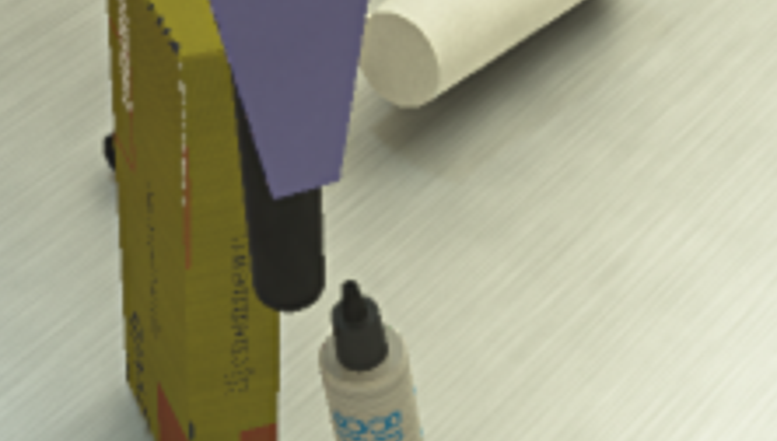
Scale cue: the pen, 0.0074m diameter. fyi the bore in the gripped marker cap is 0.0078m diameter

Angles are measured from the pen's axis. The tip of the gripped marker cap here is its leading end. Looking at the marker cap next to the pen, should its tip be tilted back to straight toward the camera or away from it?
Its tip should be tilted back toward the camera.
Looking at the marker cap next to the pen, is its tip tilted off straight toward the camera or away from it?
Its tip is tilted off away from the camera.
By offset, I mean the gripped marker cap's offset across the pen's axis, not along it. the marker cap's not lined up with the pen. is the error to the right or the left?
to the left
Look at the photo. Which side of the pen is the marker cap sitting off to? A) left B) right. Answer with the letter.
A
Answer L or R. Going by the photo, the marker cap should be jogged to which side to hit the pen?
R
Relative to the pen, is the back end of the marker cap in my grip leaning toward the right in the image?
Yes
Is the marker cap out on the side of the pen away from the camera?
Yes
